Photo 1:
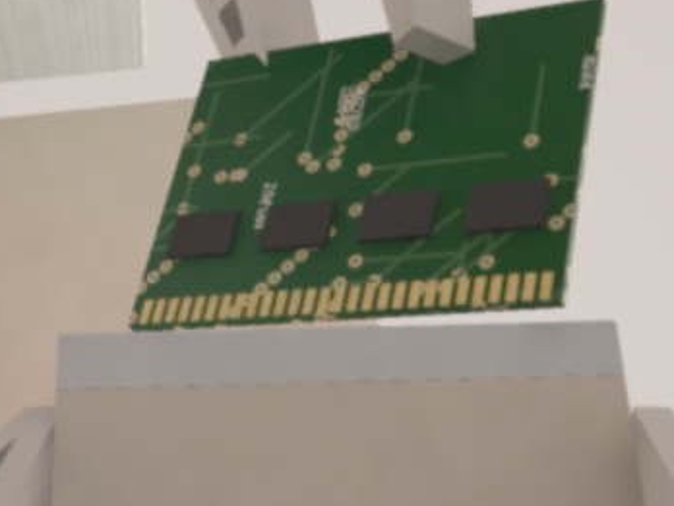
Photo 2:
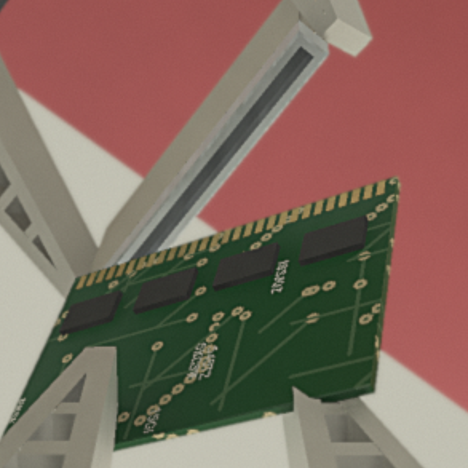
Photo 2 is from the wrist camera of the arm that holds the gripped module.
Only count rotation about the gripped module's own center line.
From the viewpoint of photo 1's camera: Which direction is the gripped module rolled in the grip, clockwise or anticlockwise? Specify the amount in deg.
clockwise, 28°
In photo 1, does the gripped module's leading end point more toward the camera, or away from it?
toward
